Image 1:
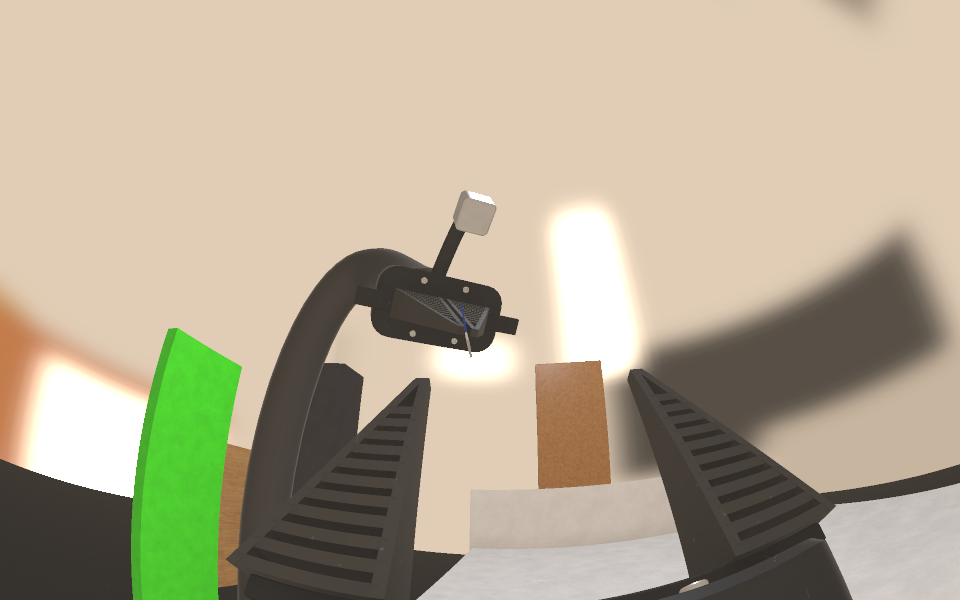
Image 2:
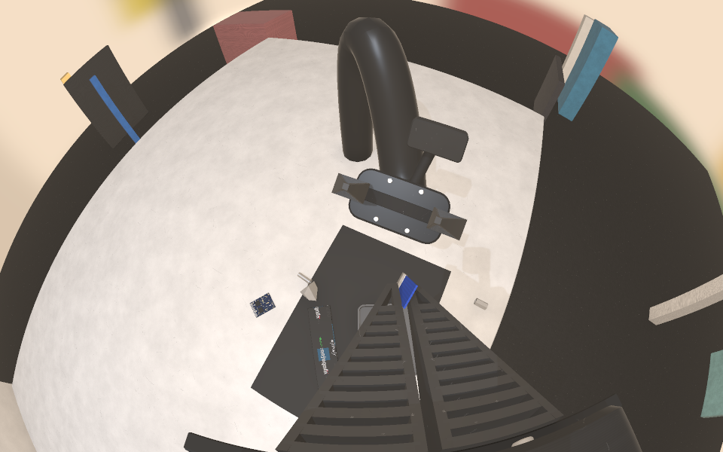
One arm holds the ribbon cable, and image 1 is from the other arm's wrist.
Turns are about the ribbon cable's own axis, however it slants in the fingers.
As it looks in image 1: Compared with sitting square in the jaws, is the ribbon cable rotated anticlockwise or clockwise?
Anticlockwise
